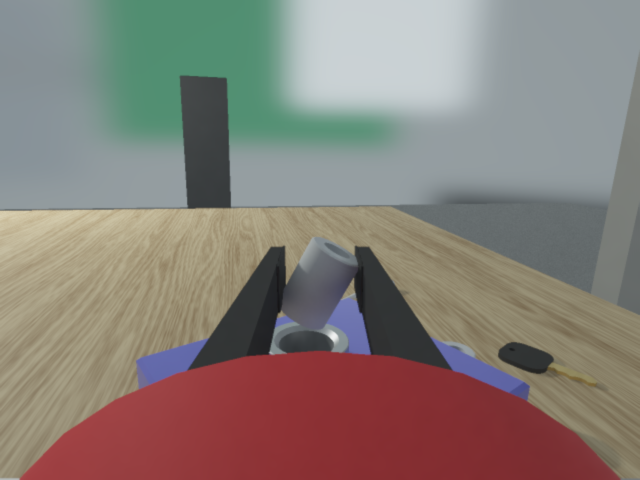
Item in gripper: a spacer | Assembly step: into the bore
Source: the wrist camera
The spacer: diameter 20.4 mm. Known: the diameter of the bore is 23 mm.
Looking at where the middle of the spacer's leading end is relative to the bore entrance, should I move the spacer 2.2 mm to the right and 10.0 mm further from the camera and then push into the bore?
Not yet. Tilt the spacer's top 27° to the left, pivoting on its bottom. Then make that move, and guide it straight in.
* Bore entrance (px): (306, 339)
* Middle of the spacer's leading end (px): (301, 312)
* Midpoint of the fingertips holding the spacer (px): (319, 266)
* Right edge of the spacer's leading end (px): (324, 323)
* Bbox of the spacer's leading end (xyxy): [277, 296, 324, 329]
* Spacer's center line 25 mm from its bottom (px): (333, 257)
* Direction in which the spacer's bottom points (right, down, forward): [-0.48, 0.85, 0.22]
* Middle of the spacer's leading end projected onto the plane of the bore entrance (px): (300, 351)
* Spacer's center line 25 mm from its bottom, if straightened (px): (302, 249)
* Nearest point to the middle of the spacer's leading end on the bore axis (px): (307, 302)
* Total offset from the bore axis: 10.2 mm
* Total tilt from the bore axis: 27°
